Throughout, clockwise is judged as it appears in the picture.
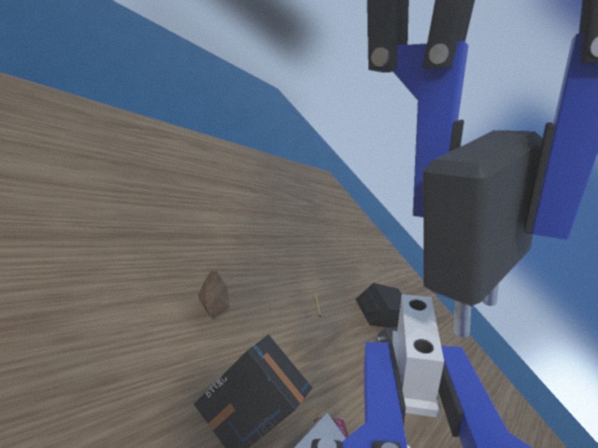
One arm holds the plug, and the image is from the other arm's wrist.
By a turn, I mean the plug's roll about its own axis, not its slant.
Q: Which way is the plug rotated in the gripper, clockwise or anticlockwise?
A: Clockwise
